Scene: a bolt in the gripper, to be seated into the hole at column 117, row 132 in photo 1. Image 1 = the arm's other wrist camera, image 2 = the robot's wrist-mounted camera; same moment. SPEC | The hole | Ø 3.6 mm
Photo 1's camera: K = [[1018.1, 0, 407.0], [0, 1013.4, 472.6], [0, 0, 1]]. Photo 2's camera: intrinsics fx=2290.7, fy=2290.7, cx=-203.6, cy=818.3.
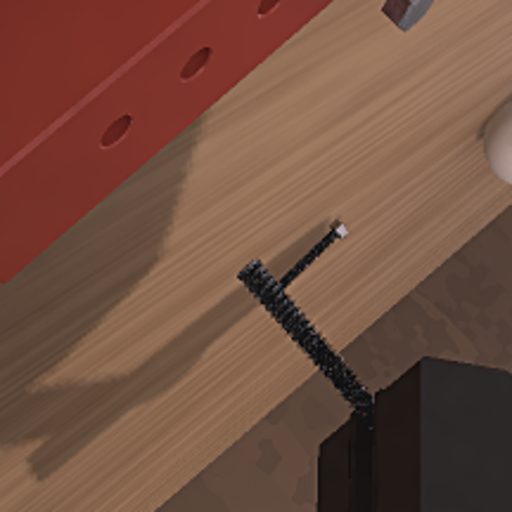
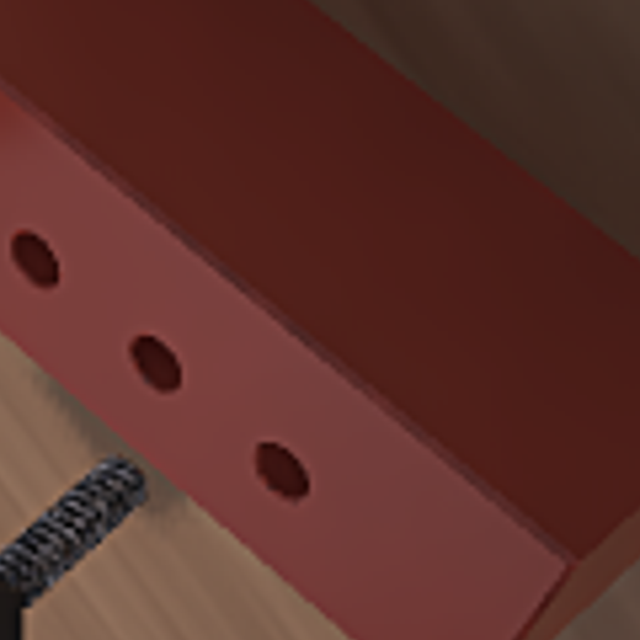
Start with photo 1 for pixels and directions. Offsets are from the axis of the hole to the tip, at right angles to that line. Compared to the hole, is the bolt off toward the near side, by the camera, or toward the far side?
Toward the far side, 10.7 mm.
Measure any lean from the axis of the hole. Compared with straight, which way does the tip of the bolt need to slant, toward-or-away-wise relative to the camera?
Away from the camera
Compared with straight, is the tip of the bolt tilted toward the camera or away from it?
The tip is tilted 3° toward the camera.
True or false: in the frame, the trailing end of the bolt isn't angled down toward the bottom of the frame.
False
